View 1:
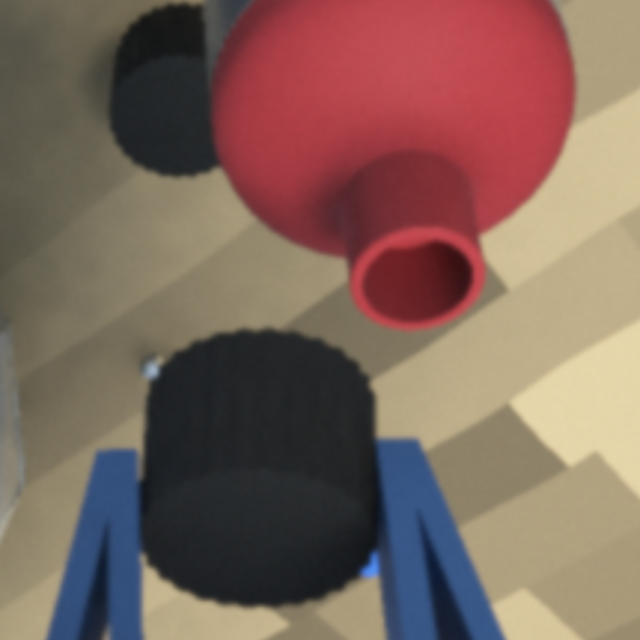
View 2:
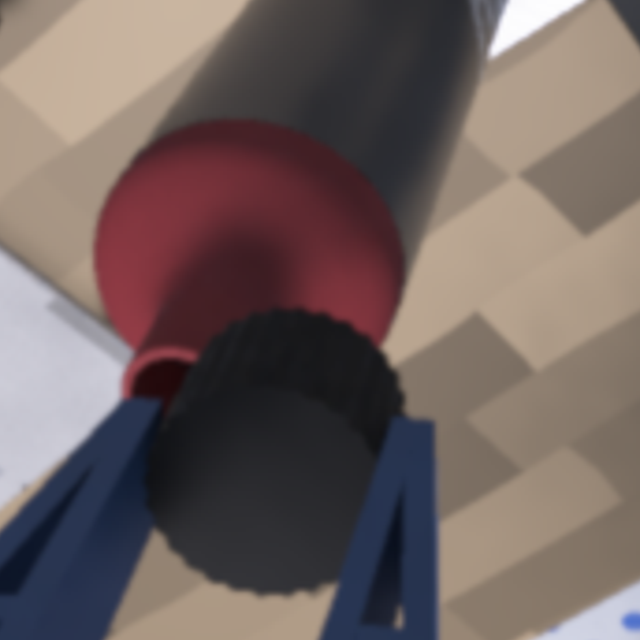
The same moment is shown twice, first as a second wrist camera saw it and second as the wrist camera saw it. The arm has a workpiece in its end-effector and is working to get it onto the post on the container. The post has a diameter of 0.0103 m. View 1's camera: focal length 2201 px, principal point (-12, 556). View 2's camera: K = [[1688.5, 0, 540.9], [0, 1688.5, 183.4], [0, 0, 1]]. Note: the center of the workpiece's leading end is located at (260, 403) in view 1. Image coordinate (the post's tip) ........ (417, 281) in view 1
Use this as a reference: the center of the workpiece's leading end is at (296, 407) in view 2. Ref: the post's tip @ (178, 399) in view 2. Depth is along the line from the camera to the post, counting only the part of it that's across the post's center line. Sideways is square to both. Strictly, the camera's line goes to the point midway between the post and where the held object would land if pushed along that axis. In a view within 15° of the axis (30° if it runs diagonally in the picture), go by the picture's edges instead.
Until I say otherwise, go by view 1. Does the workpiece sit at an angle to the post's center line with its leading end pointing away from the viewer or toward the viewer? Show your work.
If it were straight, the workpiece would be seen about 44° from end-on
It's seen about 51° from end-on
Its back end leans 51 - 44 = 7° away from the viewer, so its leading end points toward the viewer
Answer: Toward
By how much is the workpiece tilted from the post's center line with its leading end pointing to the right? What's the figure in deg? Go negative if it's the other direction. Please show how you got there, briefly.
Leading end at (260, 403)
10 mm back along its center line: (257, 508)
If it were straight, that would be at (267, 498)
The difference has a component of 11.2 px to the left
At about 13.61 px/mm, that's 11.2 / 13.61 = 0.8 mm
Its back end leans asin(0.8 / 10) = 5° that way, so its leading end points to the right
Answer: +5
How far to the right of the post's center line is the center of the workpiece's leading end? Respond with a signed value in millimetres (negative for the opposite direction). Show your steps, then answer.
Leading end at (260, 403), post at (417, 281)
Gap along the axis ≈ 7.3 mm
Pushed straight on, it lands at (255, 339)
Its miss has a component of 167.7 px to the left
Scale that way ≈ 13.02 px/mm
Offset = 167.7 / 13.02 = 12.9 mm
Answer: -12.9
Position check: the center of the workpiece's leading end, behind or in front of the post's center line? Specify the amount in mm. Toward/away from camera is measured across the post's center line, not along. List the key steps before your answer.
View 1: leading end at (260, 403), post at (417, 281)
View 2: leading end at (296, 407), post at (178, 399)
Let g be the gap along the axis, d the offset away from view 1's camera, and s the offset to the right in view 1
s ≈ -12.9 mm
In view 1 it looks 7.1 mm out along the axis: 0.66 g + 0.75 d + 0.04 s = 7.1
In view 2 it looks -3.5 mm out along the axis: 0.63 g - 0.64 d + 0.44 s = -3.5
Solving: g = 7.3 mm, d = 3.8 mm
Answer: 3.8 mm behind
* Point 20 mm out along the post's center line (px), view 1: (445, 467)
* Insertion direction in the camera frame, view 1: [0.03, -0.74, 0.67]
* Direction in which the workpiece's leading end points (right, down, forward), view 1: [0.09, -0.81, 0.57]
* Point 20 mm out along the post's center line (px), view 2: (97, 551)
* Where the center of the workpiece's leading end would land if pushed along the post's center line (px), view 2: (318, 356)
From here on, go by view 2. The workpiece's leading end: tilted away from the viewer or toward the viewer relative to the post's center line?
Away
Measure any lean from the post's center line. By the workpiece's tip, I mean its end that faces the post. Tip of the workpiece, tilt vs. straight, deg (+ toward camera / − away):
-8°
